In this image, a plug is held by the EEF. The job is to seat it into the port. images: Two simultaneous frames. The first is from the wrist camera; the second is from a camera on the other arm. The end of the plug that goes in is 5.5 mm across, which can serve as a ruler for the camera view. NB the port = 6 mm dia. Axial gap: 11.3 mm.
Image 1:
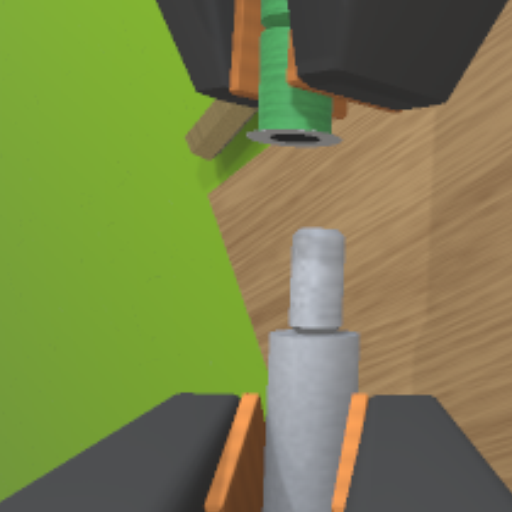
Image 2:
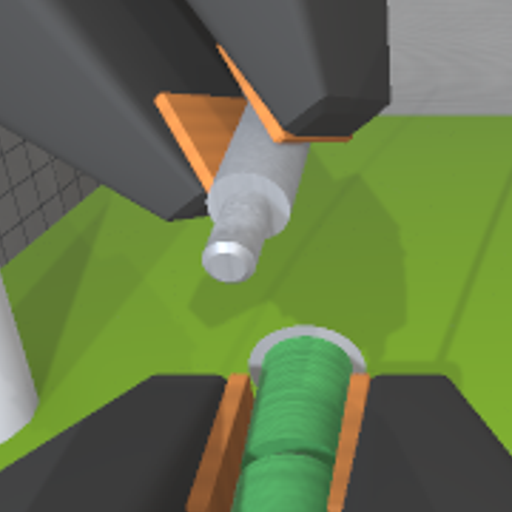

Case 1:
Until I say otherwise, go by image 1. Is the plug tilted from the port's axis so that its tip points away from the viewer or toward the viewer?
Toward
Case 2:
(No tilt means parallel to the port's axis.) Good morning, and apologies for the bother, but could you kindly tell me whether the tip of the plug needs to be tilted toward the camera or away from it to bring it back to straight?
Away
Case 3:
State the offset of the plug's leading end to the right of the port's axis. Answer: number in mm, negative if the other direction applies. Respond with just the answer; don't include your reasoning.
2.9
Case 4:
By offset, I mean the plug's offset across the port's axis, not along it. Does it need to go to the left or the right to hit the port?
left
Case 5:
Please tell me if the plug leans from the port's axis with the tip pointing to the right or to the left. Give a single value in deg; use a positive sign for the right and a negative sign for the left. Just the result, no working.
1
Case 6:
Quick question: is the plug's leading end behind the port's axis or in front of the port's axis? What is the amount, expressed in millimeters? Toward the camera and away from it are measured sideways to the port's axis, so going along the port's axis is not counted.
9.3 mm in front
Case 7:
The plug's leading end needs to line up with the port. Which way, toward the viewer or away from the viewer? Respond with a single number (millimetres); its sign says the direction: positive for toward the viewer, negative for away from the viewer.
-9.3
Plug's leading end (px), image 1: [319, 229]
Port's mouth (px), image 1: [295, 138]
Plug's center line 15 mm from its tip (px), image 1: [313, 371]
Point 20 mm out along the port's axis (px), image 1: [291, 308]
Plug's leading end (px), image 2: [227, 267]
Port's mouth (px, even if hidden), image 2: [307, 369]
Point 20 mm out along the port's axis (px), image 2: [326, 242]
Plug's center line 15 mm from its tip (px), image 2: [255, 188]
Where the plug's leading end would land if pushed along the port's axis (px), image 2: [204, 344]
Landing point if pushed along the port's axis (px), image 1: [321, 123]
